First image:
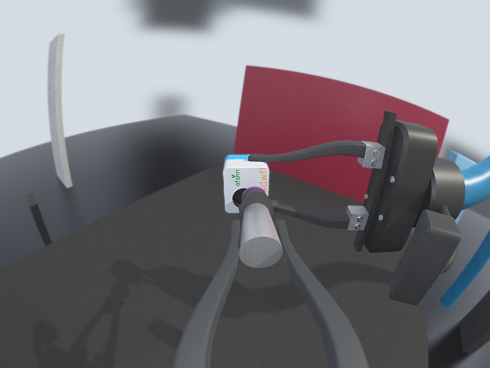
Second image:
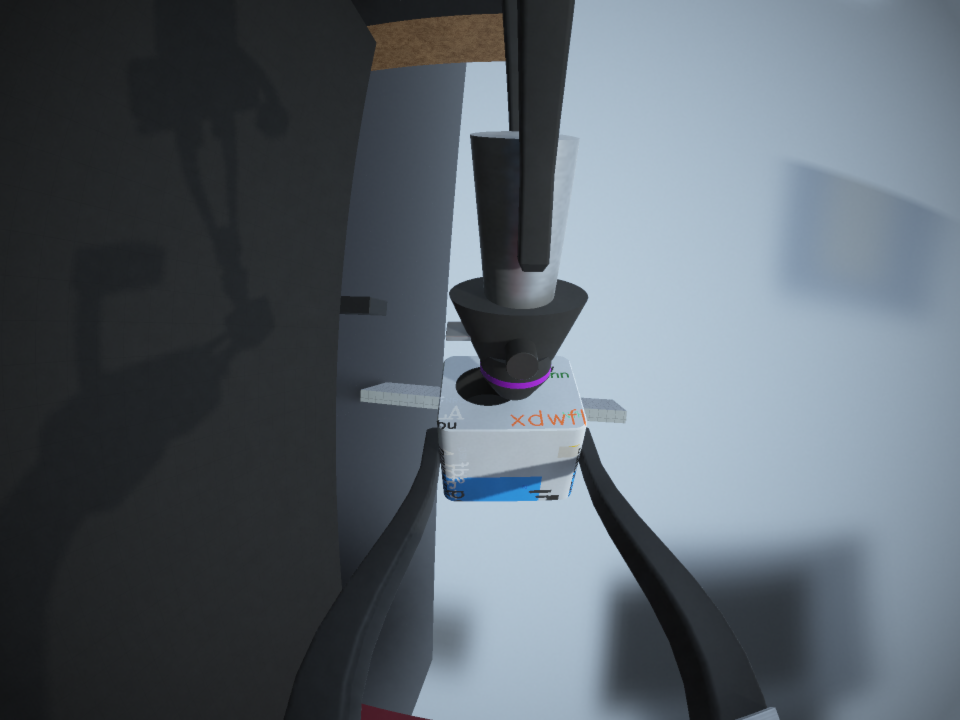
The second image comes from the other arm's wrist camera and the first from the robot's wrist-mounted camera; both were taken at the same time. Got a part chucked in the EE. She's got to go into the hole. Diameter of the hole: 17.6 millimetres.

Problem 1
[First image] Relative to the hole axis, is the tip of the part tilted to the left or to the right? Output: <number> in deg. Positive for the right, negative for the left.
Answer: 0

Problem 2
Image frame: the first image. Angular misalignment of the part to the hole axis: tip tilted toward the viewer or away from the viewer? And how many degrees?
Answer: 0 degrees

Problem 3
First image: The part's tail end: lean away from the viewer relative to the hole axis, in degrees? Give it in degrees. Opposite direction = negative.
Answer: 0

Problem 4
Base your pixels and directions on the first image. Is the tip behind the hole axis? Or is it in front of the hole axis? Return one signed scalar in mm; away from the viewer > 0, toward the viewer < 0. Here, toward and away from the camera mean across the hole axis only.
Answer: -6.1

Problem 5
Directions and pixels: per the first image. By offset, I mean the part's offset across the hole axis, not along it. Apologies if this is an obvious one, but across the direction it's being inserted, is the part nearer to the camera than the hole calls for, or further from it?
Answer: nearer

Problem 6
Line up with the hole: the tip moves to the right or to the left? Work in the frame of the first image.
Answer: left
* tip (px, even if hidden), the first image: (253, 193)
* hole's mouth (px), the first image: (244, 198)
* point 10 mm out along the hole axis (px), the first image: (244, 205)
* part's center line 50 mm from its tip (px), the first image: (259, 238)
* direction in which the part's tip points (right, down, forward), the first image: [-0.02, -0.43, 0.90]
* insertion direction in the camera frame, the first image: [-0.02, -0.43, 0.90]
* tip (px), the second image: (514, 388)
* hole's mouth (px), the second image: (487, 384)
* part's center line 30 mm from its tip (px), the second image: (519, 279)
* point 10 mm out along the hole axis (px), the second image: (488, 354)
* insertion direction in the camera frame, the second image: [0.00, 0.83, 0.56]
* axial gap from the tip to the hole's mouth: 4.2 mm
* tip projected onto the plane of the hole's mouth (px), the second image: (513, 401)
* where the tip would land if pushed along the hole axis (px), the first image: (253, 190)
